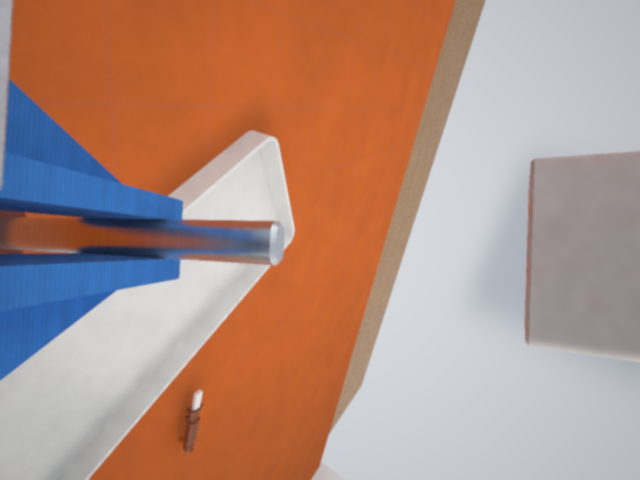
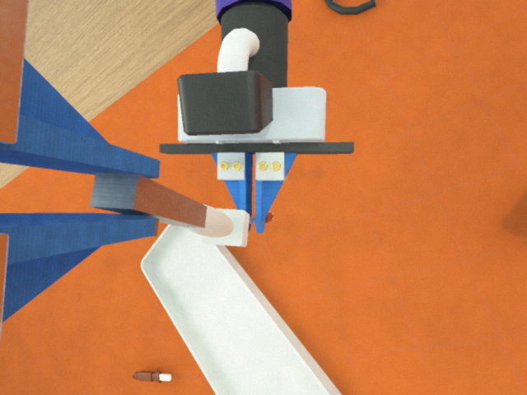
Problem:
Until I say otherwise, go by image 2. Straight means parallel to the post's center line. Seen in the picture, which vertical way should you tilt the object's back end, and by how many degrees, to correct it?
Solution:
Down, 9°
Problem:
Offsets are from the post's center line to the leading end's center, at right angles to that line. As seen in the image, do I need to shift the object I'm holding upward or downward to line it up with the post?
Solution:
upward
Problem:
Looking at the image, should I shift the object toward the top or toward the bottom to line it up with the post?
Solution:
Shift it toward the top of the image.
